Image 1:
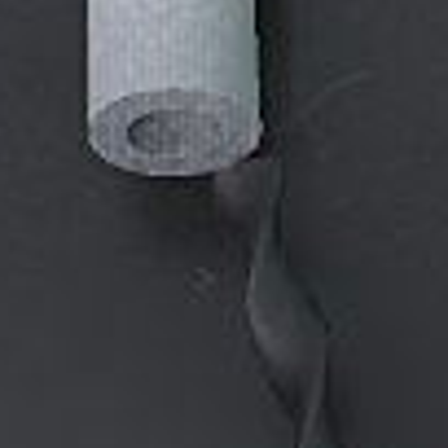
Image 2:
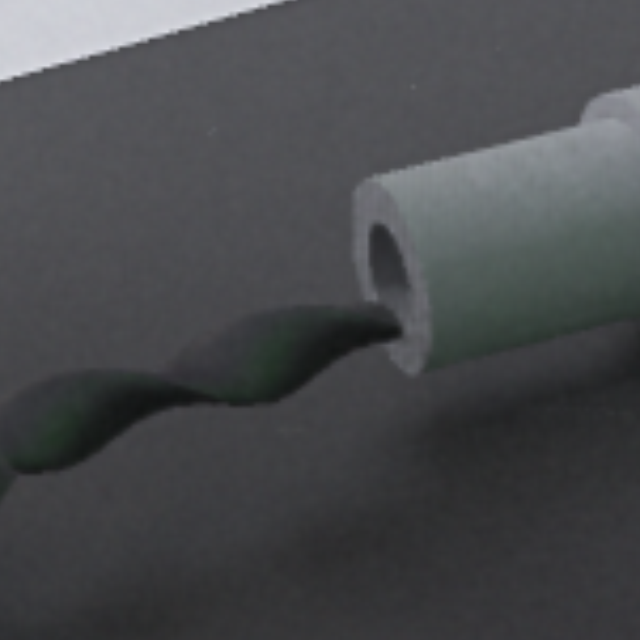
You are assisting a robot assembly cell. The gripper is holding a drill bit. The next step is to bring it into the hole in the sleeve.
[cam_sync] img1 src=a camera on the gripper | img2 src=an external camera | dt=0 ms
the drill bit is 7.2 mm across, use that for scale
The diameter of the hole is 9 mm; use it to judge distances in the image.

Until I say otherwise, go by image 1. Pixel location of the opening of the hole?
(174, 134)
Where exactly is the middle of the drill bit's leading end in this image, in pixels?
(245, 169)
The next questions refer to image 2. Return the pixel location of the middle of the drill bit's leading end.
(378, 321)
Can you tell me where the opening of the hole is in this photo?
(389, 276)
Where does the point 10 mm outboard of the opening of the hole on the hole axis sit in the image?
(272, 306)
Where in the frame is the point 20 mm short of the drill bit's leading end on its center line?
(153, 391)
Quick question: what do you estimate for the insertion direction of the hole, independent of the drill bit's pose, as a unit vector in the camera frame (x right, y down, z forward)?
[0.95, -0.24, 0.19]
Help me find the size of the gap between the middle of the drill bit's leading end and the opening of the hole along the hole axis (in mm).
3.7 mm
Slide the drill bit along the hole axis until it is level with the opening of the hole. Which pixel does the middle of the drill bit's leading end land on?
(422, 310)
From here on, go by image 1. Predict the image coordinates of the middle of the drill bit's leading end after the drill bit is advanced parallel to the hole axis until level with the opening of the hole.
(243, 135)
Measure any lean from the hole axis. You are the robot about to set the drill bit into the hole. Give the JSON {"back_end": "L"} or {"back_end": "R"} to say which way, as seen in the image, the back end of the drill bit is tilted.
{"back_end": "R"}
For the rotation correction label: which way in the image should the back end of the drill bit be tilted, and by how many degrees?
Left, 11°
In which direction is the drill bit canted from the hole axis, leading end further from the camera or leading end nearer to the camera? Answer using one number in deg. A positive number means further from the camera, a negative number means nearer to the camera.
2
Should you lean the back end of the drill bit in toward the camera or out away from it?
away
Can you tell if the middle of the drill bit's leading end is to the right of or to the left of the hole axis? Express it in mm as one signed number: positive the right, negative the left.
6.5
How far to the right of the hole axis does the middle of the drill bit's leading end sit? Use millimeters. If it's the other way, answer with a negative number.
6.5
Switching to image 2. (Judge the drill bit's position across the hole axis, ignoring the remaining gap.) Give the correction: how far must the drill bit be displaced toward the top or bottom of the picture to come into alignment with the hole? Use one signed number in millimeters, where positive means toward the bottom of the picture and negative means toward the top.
-3.2 mm
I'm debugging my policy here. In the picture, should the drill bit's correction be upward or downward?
Upward
